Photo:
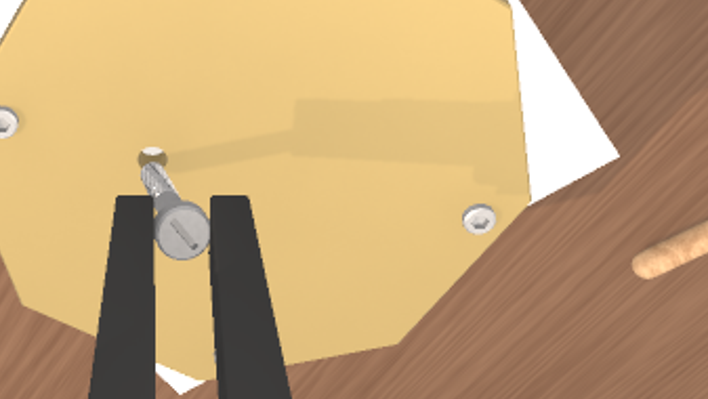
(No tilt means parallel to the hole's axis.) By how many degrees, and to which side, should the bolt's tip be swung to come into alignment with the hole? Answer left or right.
8 degrees, right
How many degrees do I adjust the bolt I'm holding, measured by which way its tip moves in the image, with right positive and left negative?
8°
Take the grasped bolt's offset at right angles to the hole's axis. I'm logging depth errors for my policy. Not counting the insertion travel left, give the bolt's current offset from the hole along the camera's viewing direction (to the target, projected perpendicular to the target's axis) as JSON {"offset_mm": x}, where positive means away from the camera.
{"offset_mm": 0.7}
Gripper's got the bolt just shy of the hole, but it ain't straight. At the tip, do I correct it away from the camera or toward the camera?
Toward
